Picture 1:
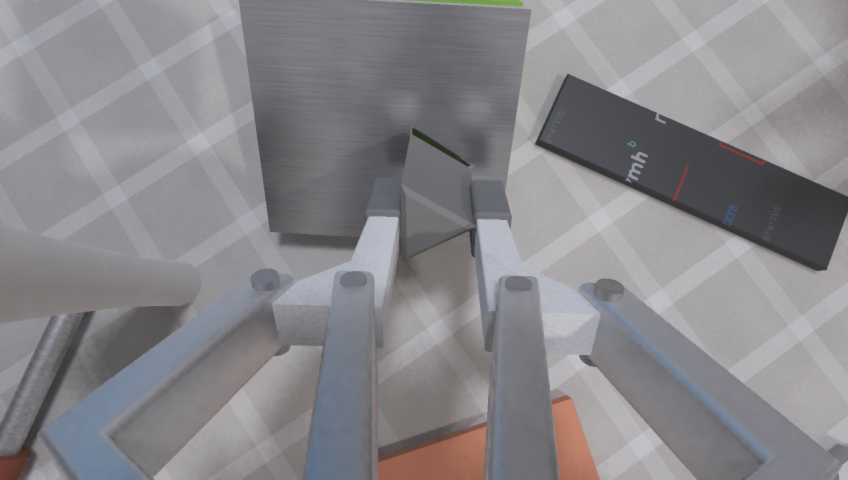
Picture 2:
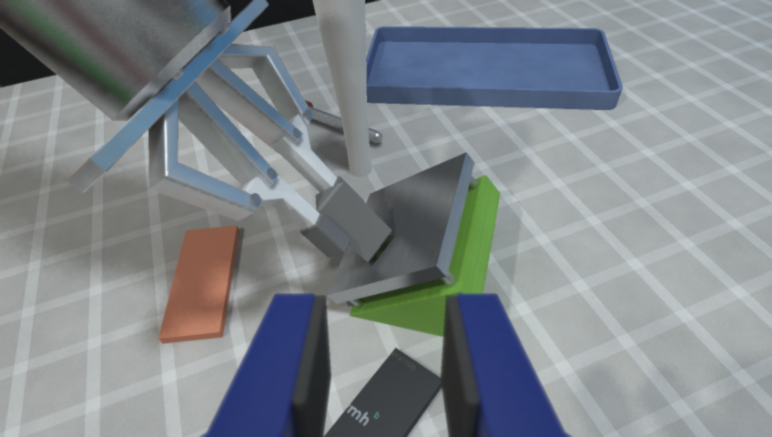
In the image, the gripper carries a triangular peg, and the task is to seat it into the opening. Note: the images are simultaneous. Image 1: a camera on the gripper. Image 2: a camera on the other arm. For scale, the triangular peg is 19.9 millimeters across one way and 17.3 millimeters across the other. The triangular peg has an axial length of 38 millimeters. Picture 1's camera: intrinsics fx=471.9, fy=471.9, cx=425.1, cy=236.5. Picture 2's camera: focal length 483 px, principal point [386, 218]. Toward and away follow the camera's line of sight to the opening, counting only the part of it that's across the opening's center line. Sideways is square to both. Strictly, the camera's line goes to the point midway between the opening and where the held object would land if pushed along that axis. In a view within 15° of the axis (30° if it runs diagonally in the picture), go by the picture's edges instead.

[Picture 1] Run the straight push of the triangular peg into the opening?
Not yet. Twist the triangular peg 2° clockwise, as seen from its tail end. Then push it straight in.
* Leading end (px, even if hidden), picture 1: [430, 166]
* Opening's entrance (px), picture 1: [431, 163]
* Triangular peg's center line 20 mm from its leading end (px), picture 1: [428, 194]
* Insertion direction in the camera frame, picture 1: [0.03, -0.50, 0.87]
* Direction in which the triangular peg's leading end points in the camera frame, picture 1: [0.03, -0.50, 0.87]
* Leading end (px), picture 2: [375, 245]
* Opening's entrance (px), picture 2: [377, 247]
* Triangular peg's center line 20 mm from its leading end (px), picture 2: [348, 220]
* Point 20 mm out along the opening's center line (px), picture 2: [351, 222]
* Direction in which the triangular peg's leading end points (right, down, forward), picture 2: [0.63, 0.64, 0.45]
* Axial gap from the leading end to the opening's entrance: 1.7 mm
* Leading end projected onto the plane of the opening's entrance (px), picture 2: [377, 248]
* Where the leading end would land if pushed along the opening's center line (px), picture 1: [431, 163]
